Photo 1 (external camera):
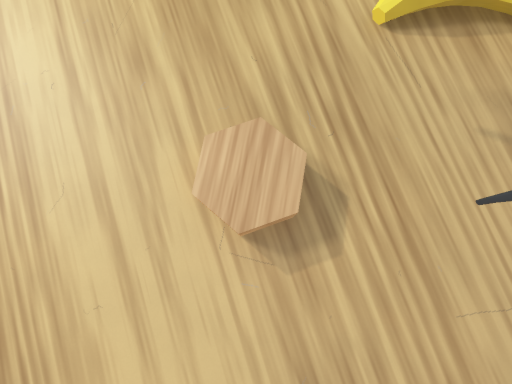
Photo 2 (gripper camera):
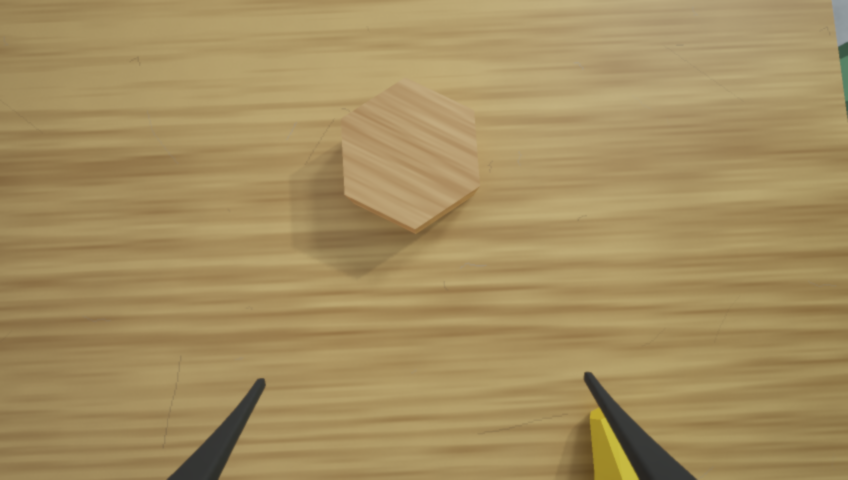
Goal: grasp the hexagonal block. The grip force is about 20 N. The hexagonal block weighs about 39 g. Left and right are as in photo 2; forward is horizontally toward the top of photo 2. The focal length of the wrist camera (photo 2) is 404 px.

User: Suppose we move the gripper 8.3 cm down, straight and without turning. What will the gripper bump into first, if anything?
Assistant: The table

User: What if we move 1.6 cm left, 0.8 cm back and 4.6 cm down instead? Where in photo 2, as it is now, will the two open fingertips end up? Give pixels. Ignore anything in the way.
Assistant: (269, 373) and (508, 368)

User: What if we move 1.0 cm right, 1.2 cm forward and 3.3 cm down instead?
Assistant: (321, 330) and (575, 325)

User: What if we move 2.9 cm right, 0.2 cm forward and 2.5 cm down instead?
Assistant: (362, 360) and (630, 354)
